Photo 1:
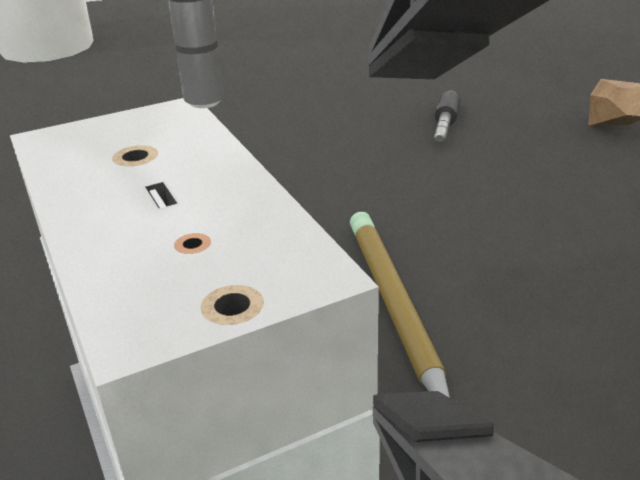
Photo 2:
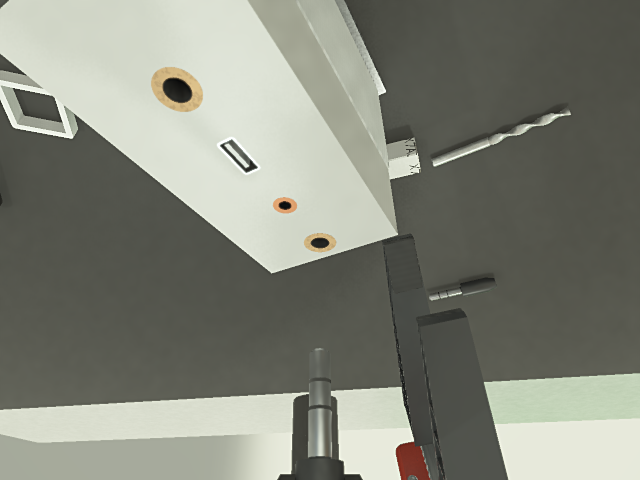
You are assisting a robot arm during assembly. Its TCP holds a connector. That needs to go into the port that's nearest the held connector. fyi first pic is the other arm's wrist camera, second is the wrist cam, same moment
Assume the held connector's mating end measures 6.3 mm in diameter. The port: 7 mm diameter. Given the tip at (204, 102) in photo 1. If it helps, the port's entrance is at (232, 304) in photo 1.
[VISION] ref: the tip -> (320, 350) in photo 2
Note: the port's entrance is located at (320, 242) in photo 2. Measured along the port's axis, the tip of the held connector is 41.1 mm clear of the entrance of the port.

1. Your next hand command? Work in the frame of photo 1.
It's lined up and straight, so guide it straight in.
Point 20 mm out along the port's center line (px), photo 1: (220, 215)
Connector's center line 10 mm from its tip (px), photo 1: (195, 40)
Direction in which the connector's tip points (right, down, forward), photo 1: [0.03, 0.82, 0.57]
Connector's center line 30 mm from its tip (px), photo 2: (320, 461)
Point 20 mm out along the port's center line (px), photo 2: (320, 290)
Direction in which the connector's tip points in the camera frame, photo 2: [0.00, -0.80, 0.59]
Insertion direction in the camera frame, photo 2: [0.00, -0.80, 0.59]
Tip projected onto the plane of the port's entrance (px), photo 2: (320, 242)
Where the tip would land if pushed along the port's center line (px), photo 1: (232, 304)
